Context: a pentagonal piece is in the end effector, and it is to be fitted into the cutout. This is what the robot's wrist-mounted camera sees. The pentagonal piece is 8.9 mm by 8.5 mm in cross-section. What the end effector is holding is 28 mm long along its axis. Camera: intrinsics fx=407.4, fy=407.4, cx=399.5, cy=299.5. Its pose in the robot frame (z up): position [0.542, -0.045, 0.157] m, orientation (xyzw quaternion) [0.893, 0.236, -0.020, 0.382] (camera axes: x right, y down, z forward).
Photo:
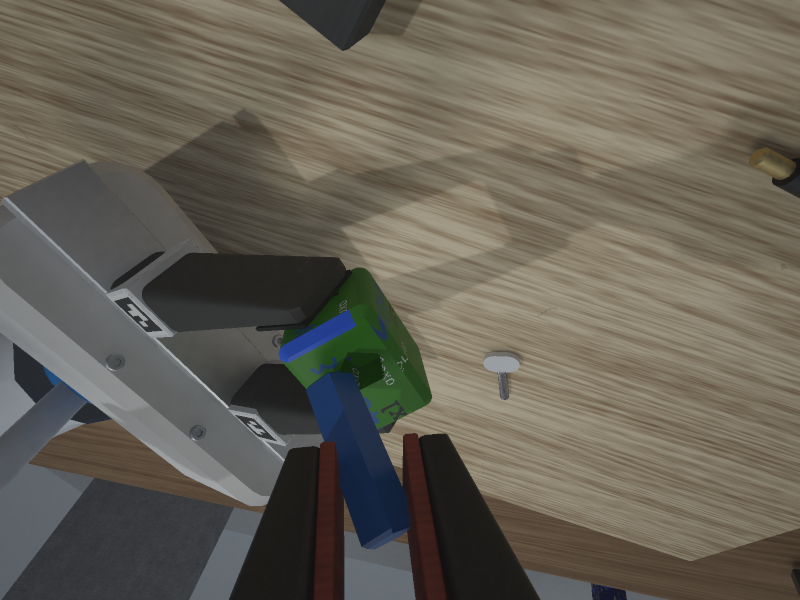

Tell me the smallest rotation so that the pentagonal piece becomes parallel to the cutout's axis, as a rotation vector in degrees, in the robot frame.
[-12, -25, 13]
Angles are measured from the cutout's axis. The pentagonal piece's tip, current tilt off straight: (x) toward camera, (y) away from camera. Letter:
x
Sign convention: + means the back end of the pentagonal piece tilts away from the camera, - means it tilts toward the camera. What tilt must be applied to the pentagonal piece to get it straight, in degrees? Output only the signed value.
-23
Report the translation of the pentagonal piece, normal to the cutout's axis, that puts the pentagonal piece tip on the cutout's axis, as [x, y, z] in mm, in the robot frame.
[5.3, 2.5, -2.1]
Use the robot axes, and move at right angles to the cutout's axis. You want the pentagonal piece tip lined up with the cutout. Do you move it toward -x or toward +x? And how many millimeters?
5 mm +x
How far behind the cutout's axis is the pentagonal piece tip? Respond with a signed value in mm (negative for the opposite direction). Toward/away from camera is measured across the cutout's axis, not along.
1
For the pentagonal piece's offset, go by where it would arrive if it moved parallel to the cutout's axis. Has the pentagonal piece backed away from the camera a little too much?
Yes
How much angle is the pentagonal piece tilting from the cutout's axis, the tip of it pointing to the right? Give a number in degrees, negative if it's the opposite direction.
-20
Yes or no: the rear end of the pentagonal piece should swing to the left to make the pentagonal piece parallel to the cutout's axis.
Yes
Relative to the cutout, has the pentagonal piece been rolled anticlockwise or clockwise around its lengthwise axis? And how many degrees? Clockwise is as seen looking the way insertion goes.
28° clockwise
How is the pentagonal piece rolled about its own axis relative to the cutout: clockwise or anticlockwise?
Clockwise
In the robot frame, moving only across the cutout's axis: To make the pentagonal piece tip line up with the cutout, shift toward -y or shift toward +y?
+y
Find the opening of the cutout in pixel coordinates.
(361, 370)
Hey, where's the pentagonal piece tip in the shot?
(328, 382)
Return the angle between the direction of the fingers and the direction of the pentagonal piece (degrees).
25
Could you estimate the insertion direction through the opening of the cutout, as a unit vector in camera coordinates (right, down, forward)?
[-0.12, -0.46, 0.88]
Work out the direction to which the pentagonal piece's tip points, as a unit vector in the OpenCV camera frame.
[-0.42, -0.73, 0.54]
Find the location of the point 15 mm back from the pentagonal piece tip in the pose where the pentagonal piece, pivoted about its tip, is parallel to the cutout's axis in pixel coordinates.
(325, 444)
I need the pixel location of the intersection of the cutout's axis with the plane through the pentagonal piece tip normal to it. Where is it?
(362, 378)
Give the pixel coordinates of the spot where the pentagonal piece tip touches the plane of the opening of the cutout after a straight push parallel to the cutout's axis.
(329, 373)
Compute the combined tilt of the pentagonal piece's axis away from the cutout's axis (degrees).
31
